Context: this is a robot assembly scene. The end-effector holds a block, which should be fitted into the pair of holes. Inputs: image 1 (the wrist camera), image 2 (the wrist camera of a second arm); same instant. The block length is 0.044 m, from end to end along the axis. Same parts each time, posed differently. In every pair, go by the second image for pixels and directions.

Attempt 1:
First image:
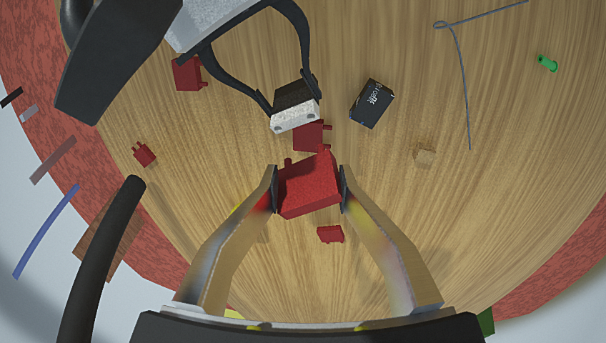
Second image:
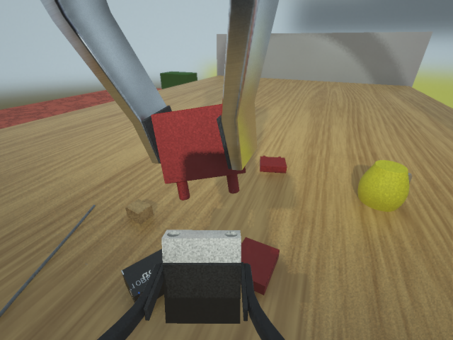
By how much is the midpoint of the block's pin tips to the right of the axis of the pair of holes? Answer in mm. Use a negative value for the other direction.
3.7
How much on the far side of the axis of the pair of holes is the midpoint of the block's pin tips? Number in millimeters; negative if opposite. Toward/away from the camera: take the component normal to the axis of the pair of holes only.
17.5
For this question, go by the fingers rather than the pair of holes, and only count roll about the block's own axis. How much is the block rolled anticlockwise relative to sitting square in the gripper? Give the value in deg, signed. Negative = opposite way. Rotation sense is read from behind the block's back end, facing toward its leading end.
27
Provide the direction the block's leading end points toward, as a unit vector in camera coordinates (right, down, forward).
[0.14, 0.97, 0.20]

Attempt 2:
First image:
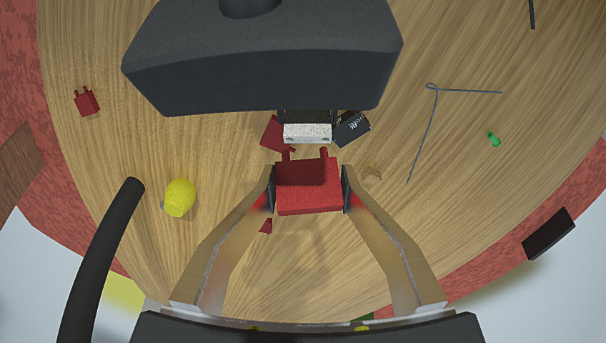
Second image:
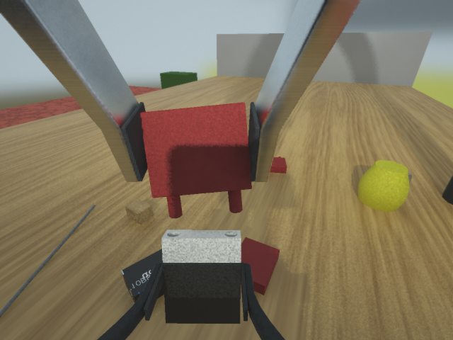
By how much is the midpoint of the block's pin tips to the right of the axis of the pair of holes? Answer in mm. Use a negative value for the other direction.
1.8
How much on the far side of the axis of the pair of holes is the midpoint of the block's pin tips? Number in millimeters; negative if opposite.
-3.8
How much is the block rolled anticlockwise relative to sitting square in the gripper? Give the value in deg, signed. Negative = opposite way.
0
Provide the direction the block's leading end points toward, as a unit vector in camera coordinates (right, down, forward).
[0.09, 0.98, 0.15]

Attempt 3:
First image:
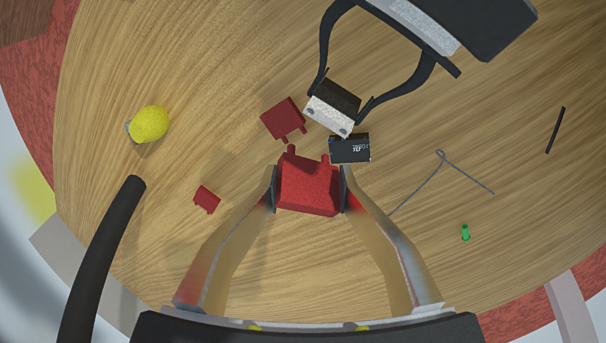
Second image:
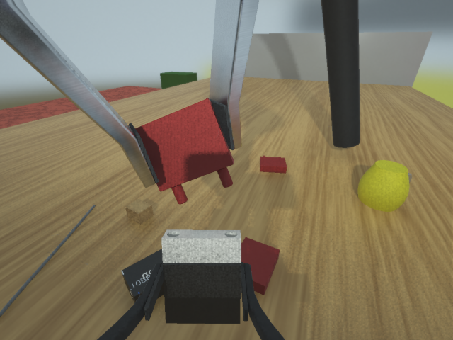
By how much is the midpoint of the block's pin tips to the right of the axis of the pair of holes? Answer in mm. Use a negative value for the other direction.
1.9
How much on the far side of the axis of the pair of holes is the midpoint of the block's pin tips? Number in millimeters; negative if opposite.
19.9
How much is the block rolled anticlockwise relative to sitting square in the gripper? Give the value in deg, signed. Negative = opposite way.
-26
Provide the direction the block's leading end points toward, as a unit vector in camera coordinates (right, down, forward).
[0.36, 0.92, 0.16]
